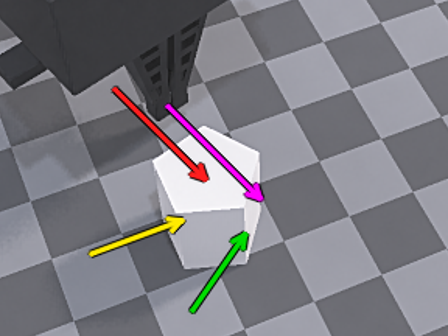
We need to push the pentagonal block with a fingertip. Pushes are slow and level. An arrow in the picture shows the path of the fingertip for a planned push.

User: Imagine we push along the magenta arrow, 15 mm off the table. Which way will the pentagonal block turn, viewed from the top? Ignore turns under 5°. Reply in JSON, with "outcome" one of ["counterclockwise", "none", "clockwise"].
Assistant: {"outcome": "clockwise"}
